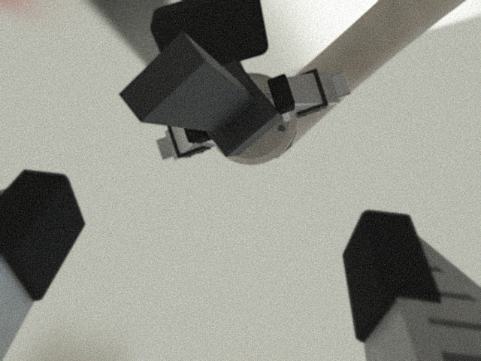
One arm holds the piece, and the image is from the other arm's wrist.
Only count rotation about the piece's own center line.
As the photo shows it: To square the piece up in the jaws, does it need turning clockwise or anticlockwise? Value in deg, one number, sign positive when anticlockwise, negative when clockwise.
-20

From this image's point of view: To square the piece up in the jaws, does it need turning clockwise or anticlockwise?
clockwise

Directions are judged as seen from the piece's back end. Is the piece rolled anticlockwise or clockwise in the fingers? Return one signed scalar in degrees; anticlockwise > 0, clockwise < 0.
-20

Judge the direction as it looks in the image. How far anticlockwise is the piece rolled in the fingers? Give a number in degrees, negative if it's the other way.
20

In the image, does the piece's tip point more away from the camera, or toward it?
toward
